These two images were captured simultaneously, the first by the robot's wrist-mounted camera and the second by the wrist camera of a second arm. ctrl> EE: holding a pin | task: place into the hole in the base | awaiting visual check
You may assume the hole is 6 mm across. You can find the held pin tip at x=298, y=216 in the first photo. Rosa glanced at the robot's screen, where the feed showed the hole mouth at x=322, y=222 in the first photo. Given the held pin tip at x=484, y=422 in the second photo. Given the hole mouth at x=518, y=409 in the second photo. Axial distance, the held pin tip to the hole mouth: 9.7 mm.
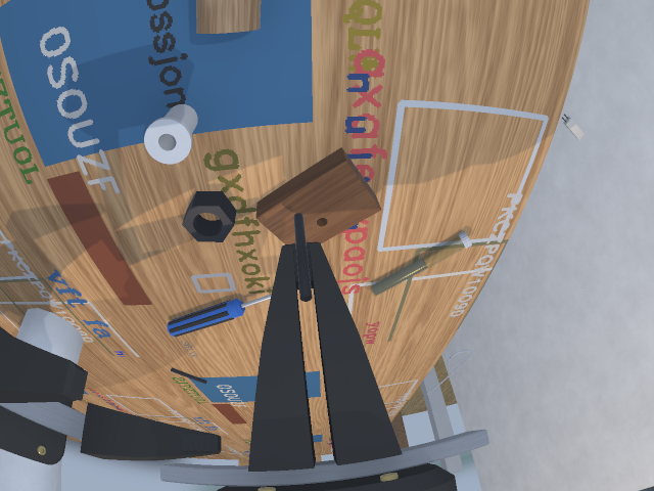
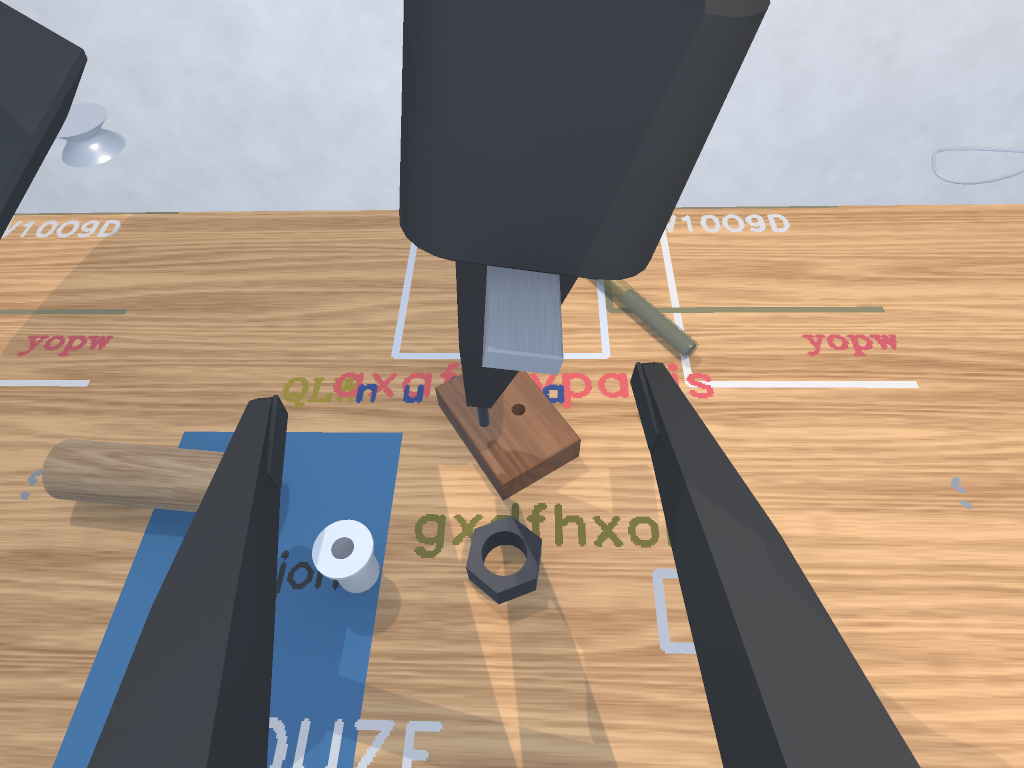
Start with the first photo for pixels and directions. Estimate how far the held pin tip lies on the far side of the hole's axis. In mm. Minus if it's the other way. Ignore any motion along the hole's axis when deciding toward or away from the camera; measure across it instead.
-14.1
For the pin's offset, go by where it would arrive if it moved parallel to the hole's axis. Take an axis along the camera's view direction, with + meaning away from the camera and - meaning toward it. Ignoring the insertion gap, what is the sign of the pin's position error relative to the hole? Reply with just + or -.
-
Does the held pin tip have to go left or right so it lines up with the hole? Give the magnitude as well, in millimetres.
Right, 11.6 mm
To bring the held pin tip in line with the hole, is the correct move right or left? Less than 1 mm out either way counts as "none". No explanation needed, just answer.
Right
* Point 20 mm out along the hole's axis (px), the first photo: x=326, y=248
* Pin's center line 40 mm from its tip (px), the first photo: x=304, y=280
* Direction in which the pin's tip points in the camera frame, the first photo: [-0.12, -0.70, 0.70]
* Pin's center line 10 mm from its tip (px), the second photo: x=482, y=408
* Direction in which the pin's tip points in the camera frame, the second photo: [0.03, 0.59, 0.81]
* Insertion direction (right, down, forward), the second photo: [0.03, 0.59, 0.81]
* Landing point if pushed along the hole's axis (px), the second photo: x=485, y=435
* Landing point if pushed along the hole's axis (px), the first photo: x=297, y=204
